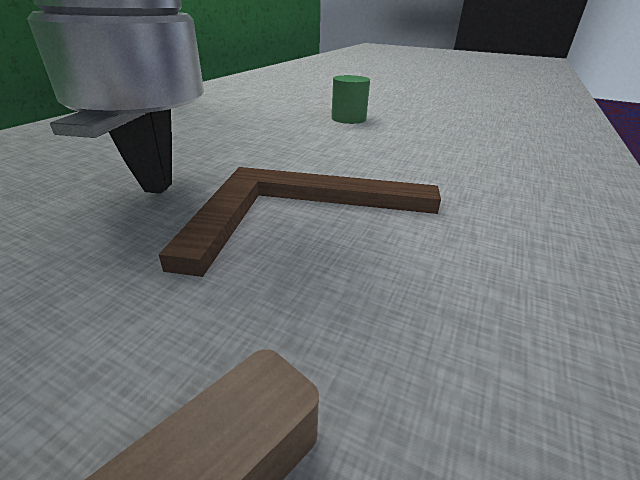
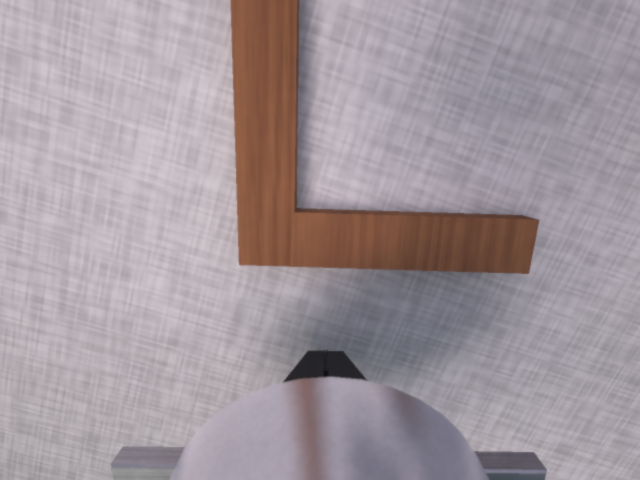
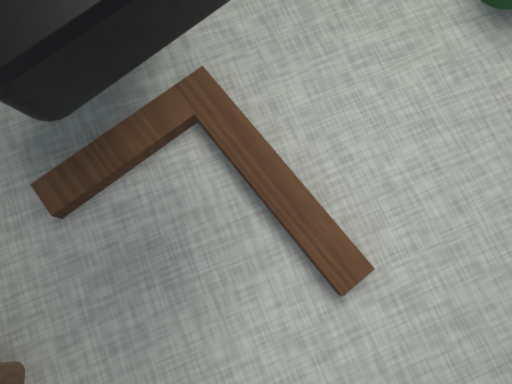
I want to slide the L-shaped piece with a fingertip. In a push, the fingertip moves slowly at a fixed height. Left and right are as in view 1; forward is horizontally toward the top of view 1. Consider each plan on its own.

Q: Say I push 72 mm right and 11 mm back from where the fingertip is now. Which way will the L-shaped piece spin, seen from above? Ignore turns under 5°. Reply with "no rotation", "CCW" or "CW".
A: no rotation

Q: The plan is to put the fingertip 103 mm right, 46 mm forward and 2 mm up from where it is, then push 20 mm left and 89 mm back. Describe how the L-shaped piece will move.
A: It slides along with almost no turn.

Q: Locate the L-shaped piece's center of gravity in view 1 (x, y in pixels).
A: [292, 199]

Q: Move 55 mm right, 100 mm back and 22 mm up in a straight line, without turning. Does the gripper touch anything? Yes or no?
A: No

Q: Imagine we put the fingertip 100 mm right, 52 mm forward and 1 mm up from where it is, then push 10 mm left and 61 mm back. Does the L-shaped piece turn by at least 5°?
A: No

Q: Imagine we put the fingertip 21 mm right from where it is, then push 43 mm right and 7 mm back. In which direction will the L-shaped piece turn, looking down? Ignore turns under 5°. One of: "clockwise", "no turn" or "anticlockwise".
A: no turn
